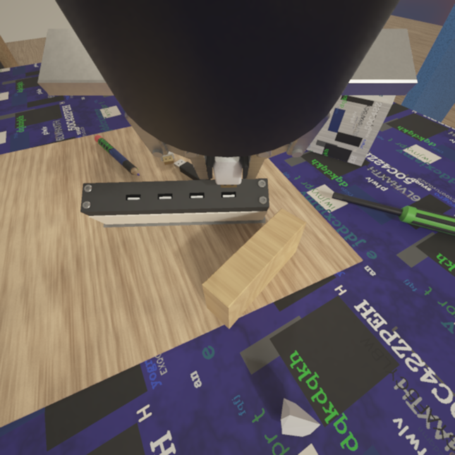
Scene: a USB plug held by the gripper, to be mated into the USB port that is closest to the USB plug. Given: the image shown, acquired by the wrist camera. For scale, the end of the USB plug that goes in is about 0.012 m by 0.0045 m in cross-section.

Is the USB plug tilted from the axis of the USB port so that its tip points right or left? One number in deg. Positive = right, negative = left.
+2

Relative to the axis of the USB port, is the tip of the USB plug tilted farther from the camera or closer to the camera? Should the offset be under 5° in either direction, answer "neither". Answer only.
neither

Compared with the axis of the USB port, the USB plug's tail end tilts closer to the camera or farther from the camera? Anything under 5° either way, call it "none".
none

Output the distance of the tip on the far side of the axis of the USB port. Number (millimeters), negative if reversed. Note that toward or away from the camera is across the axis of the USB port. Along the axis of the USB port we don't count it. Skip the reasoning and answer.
-1
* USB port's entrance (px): (228, 194)
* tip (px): (228, 184)
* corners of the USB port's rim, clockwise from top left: (221, 191), (235, 191), (236, 197), (221, 197)
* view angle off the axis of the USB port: 20°
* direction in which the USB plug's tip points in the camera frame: [0.03, 0.19, 0.98]
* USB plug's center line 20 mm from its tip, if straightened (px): (229, 173)
